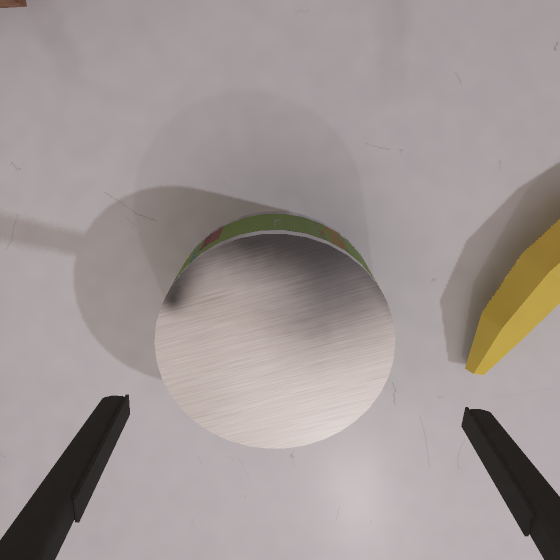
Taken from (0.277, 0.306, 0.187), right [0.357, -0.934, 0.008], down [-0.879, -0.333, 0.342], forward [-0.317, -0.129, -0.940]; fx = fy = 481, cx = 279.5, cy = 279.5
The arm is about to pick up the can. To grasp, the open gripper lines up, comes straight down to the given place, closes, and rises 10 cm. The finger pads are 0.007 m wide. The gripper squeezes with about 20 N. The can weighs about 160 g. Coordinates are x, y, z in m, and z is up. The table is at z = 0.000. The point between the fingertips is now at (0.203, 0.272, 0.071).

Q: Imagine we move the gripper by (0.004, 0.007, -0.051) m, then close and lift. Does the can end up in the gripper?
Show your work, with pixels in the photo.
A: Open fingertips: (152, 311) and (402, 321)
Their height above the table: 0.020 m
Way in: clear.
The fingers overlap it by 0.015 m from their tips.
Width at the pads: 0.083 m
Once gripped, the pads press on it about 5° from head-on.
Weight: about 160 g
Center of mass: (275, 328), 0.006 m horizontally from the middle of where it's gripped
The pads can hold that.
Answer: Yes

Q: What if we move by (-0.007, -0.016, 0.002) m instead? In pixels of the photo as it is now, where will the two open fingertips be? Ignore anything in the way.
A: (174, 444) and (501, 456)

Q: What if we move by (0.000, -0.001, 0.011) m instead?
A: (120, 430) and (480, 443)

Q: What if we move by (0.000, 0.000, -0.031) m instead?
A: (155, 351) and (430, 361)

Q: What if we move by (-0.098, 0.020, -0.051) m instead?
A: (60, 500) and (275, 507)
